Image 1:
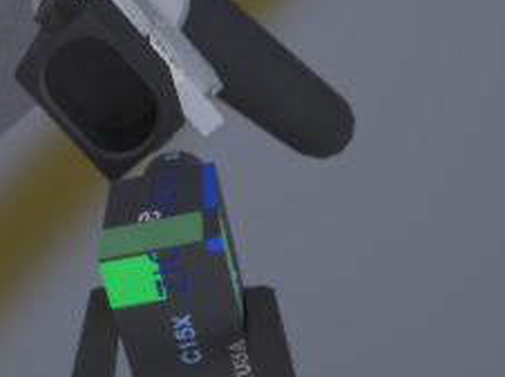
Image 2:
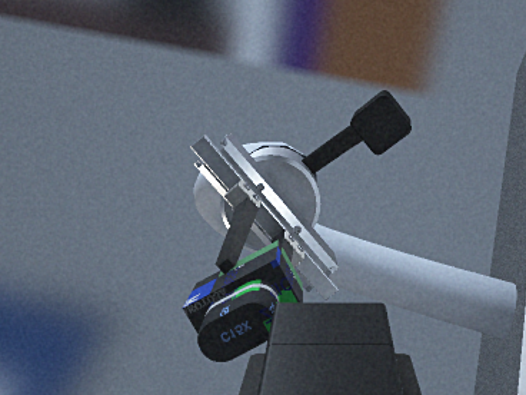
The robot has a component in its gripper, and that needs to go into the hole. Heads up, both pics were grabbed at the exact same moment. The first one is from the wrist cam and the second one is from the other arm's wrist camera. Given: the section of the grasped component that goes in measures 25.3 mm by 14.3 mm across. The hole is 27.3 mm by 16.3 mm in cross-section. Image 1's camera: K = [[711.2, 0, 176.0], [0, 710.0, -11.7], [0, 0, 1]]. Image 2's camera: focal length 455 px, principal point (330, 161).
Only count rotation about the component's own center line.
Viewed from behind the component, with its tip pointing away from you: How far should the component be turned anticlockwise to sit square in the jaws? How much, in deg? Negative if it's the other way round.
-12
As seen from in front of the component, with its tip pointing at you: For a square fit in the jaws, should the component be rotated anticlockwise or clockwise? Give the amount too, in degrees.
Anticlockwise, 12°
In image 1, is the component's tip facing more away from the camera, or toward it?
Away
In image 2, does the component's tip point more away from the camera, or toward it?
Toward
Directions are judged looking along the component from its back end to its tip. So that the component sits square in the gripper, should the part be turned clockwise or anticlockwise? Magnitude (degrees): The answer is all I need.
Clockwise, 12°
